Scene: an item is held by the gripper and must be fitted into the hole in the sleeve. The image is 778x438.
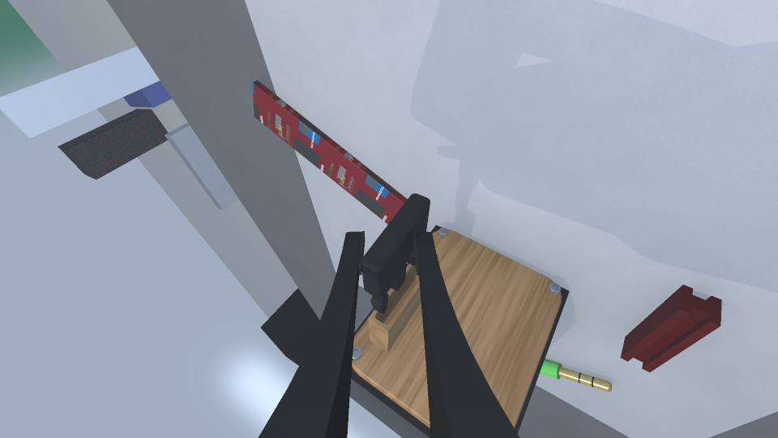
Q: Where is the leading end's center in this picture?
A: (396, 283)
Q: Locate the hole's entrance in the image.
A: (403, 289)
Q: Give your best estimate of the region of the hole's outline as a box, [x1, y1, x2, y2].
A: [373, 257, 430, 326]
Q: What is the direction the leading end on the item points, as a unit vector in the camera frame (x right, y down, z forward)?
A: [0.00, 0.65, 0.76]
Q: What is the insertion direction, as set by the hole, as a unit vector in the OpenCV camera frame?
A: [-0.01, 0.65, 0.76]
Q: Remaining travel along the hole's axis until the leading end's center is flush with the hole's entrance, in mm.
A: 1.2 mm
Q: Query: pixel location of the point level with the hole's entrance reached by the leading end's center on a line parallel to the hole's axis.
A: (396, 284)
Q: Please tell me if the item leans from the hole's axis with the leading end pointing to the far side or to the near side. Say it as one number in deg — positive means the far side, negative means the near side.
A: 0
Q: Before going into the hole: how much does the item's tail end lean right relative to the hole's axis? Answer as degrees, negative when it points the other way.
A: -1
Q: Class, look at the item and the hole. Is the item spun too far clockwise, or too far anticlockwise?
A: anticlockwise
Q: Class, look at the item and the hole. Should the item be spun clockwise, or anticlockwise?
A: clockwise
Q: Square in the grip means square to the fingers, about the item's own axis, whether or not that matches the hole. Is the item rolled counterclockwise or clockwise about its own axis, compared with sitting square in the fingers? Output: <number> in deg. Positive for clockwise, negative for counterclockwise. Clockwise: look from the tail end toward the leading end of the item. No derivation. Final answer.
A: +31
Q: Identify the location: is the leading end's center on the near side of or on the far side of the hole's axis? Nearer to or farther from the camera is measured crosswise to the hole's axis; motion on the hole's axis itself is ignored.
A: far side
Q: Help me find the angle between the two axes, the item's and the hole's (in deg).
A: 1
